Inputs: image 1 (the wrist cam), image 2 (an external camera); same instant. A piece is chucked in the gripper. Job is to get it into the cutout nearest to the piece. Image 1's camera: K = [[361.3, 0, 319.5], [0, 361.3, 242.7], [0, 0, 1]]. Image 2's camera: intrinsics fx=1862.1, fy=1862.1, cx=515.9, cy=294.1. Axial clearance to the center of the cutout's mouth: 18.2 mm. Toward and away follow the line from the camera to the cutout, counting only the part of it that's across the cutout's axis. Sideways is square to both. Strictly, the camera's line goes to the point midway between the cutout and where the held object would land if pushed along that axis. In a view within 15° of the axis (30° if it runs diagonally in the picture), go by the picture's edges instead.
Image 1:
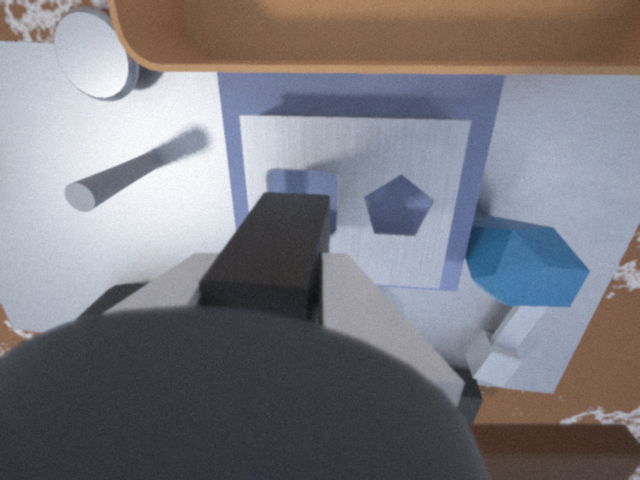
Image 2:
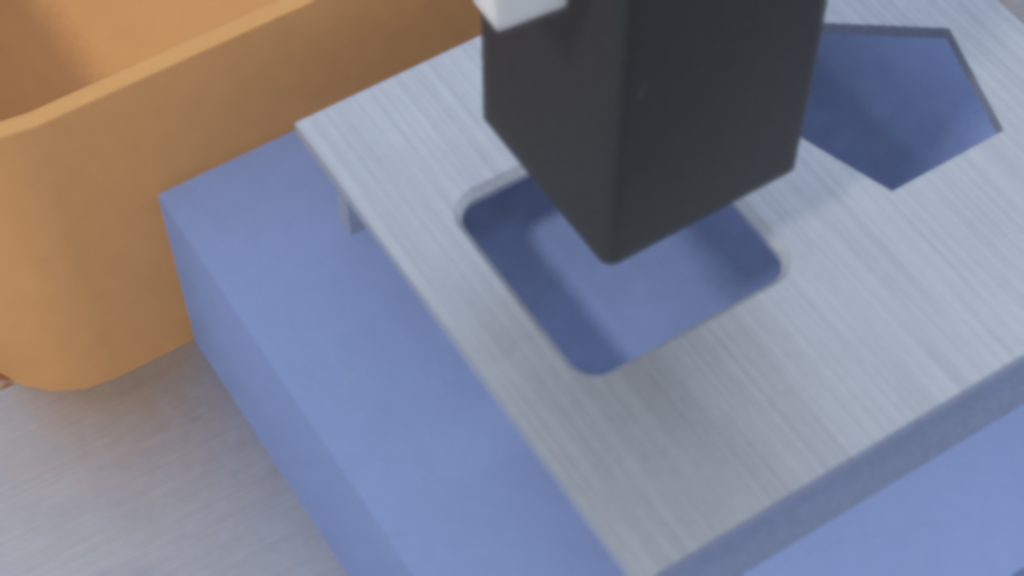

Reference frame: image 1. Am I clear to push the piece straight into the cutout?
Yes. It's lined up and straight, so push it straight in.
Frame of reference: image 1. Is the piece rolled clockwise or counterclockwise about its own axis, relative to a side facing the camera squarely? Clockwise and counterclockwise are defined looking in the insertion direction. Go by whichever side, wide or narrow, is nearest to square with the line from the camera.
counterclockwise
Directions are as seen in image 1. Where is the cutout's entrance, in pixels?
(302, 204)
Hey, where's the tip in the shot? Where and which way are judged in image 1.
(296, 224)
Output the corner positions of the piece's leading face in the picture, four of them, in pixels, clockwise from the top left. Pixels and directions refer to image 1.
(262, 191), (330, 194), (329, 255), (266, 251)
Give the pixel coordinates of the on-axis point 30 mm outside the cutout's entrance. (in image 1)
(289, 236)
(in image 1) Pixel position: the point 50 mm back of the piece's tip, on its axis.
(264, 305)
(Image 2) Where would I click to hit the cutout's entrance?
(621, 235)
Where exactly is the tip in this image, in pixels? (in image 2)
(637, 138)
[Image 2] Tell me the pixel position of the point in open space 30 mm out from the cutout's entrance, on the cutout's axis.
(633, 64)
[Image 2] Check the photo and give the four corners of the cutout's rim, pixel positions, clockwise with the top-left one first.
(451, 205), (651, 105), (794, 265), (587, 379)
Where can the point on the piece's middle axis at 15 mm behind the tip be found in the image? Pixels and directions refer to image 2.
(645, 46)
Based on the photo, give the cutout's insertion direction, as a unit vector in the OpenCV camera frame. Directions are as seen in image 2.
[0.00, 0.57, 0.82]
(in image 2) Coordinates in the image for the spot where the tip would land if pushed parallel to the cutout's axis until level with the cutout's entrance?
(629, 237)
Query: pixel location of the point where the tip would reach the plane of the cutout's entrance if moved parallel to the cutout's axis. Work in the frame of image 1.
(304, 206)
